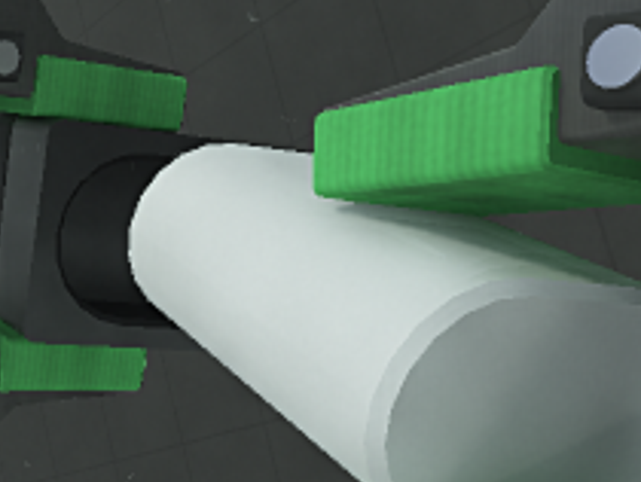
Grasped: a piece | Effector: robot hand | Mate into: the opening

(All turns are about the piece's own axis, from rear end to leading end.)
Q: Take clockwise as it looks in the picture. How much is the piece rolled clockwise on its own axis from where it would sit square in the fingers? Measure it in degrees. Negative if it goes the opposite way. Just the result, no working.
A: 0
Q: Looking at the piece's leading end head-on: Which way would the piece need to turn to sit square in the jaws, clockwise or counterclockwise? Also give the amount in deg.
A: 0°
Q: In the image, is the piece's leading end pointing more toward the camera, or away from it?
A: Away
